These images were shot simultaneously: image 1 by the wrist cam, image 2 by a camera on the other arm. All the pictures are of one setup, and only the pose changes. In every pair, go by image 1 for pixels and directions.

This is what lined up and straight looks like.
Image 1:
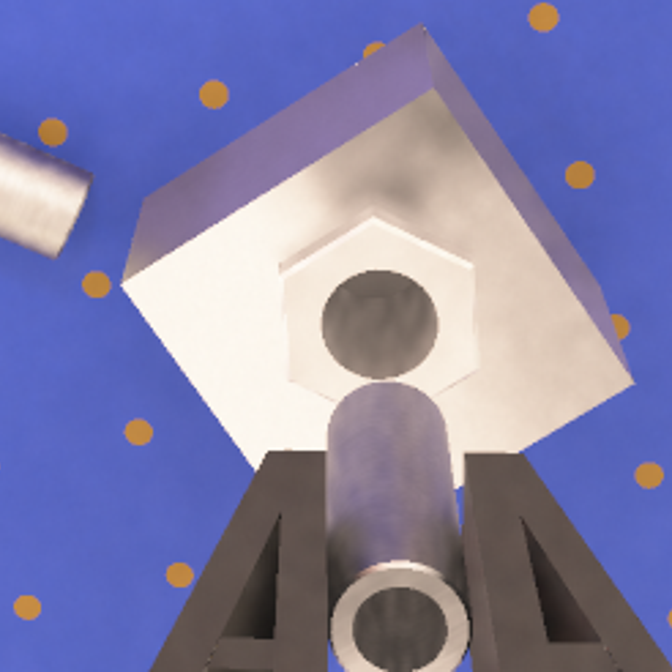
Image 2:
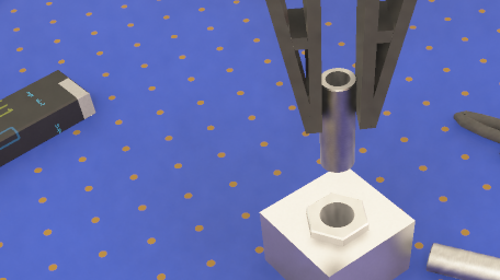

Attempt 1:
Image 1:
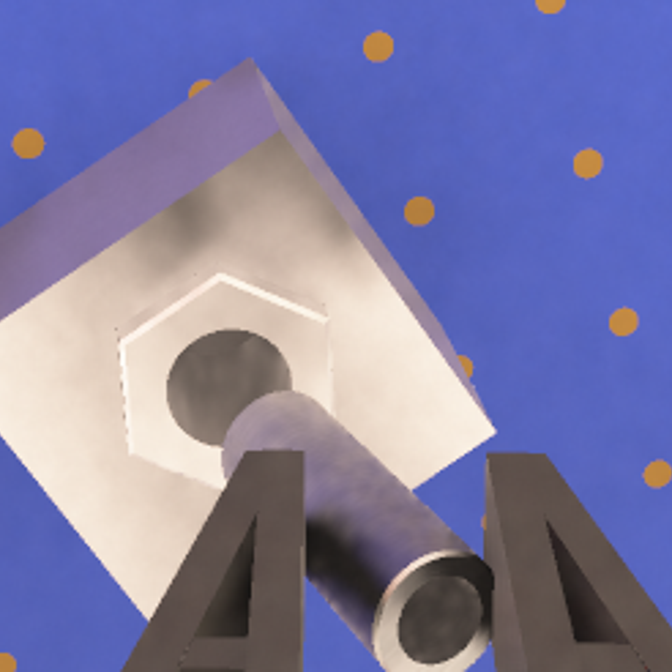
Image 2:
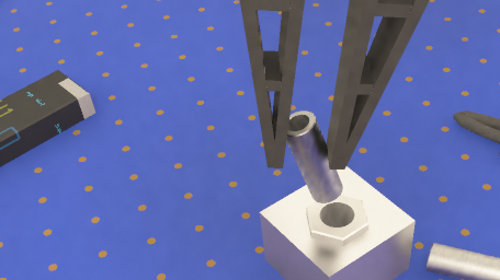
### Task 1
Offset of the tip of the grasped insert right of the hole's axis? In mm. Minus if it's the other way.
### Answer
2.4
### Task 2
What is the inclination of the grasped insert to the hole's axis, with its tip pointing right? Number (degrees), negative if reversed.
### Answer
-16
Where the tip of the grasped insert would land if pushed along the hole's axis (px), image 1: (263, 394)

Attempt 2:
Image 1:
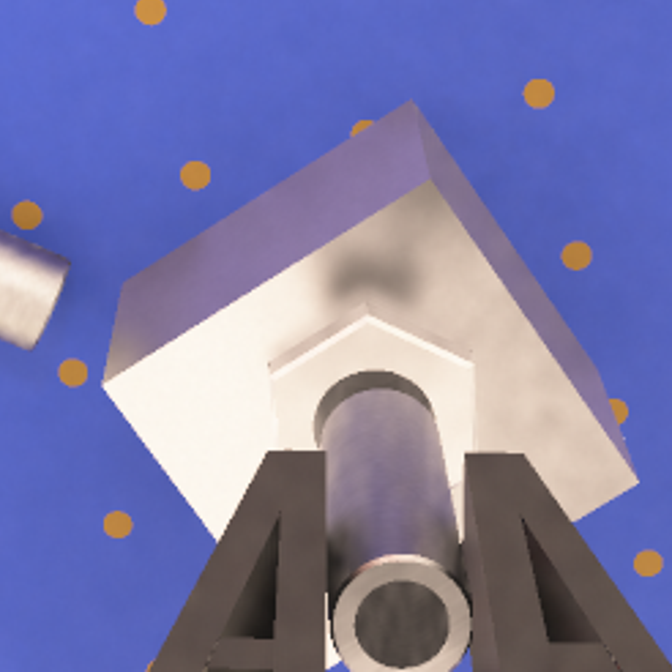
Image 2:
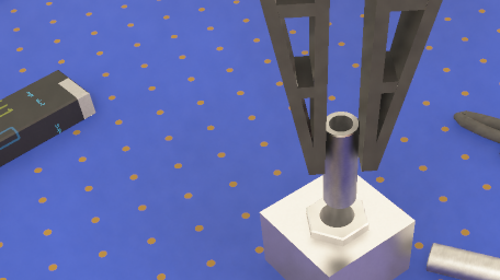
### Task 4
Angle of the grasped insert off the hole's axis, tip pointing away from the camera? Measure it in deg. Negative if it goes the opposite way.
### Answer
3
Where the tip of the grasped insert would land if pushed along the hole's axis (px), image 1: (372, 377)

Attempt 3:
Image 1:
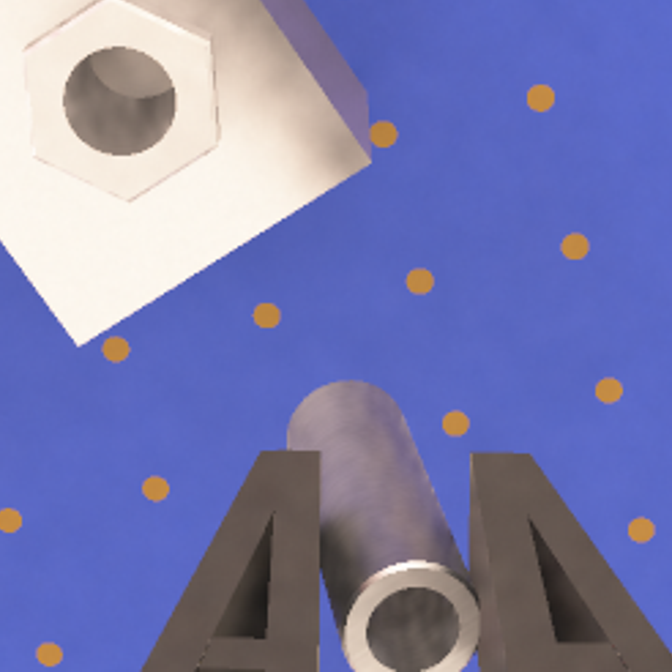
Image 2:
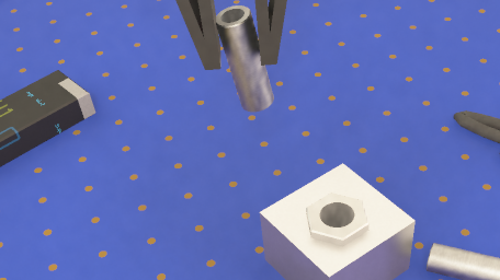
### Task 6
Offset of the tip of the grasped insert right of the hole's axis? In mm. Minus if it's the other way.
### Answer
21.0
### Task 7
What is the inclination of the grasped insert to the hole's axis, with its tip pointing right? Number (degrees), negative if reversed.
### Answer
-9
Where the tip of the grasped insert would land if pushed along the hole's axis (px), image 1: (343, 287)

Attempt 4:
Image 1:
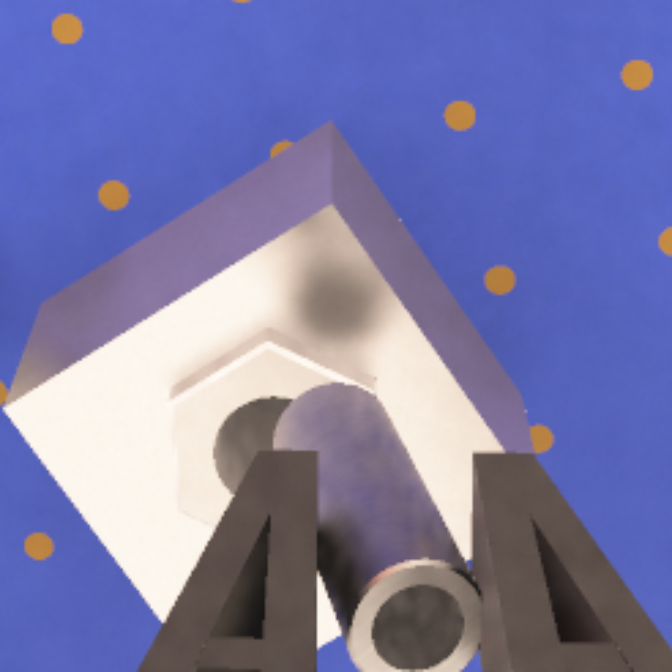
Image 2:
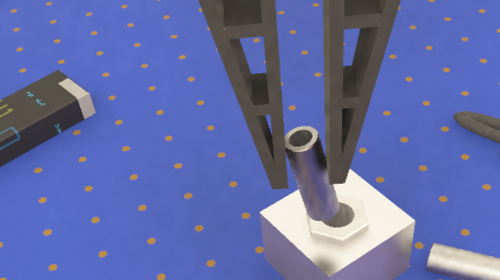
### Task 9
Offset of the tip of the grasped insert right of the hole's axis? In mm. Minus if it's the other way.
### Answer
4.2
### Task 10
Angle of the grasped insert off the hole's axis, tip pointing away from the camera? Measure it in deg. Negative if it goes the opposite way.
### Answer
0
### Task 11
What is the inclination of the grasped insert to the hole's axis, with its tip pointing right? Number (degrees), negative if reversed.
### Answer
-12
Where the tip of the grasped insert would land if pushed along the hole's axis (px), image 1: (332, 383)

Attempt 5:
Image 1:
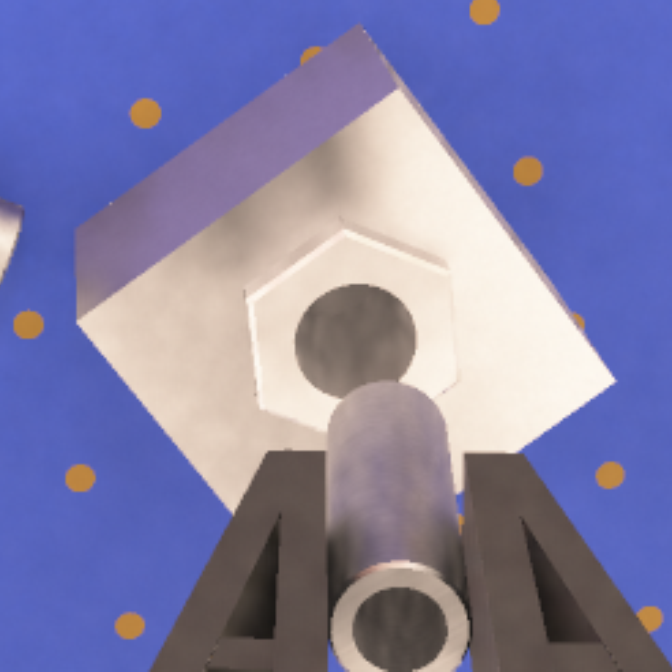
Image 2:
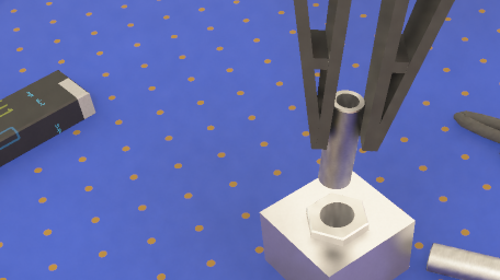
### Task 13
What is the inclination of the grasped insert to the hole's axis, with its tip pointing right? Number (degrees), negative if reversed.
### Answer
7
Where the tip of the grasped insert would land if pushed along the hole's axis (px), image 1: (363, 368)
